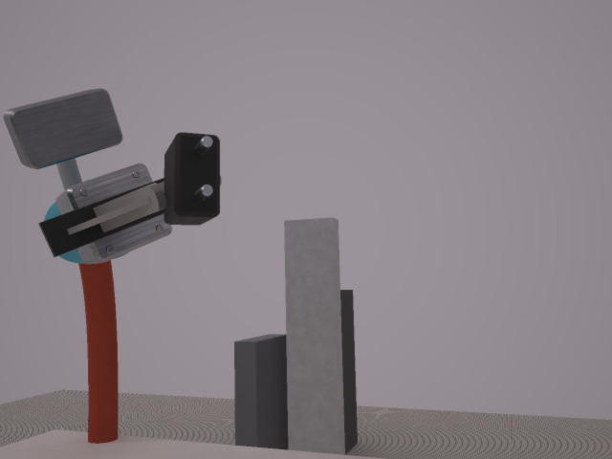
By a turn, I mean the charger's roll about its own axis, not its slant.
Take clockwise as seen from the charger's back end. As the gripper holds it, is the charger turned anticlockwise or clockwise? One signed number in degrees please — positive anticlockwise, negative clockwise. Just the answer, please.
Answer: 25
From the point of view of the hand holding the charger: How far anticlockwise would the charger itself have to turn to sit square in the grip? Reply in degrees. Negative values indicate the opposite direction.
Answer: -25
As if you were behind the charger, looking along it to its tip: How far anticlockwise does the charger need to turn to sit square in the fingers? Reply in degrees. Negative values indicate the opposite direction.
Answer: -25
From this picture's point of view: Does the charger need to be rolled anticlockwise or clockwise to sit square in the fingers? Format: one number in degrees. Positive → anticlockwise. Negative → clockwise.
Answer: 25
